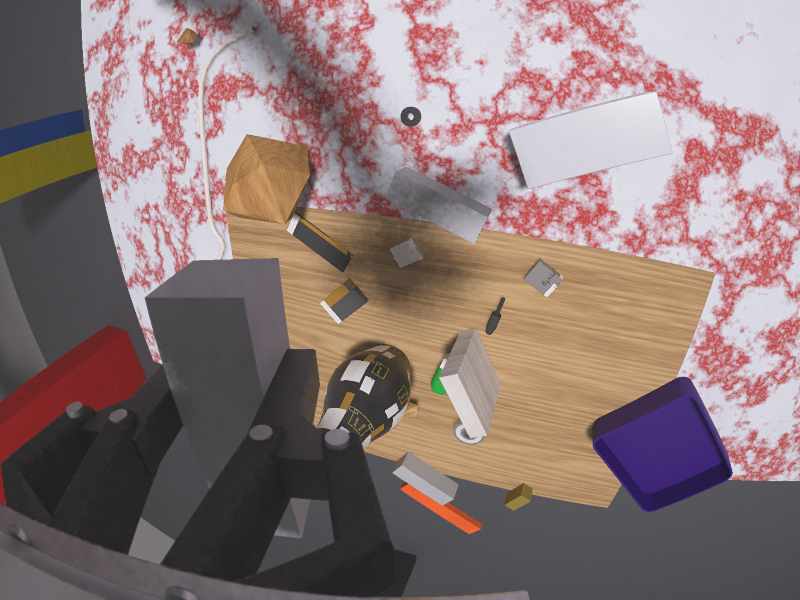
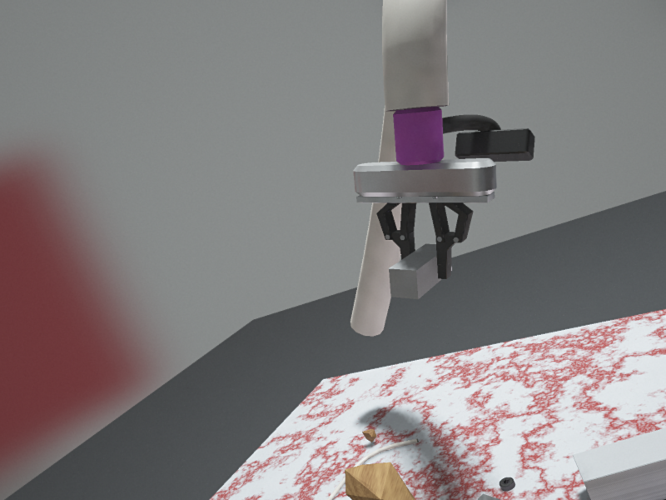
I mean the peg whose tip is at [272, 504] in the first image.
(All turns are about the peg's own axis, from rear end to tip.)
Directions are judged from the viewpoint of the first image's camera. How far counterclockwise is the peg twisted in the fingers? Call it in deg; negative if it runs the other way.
0
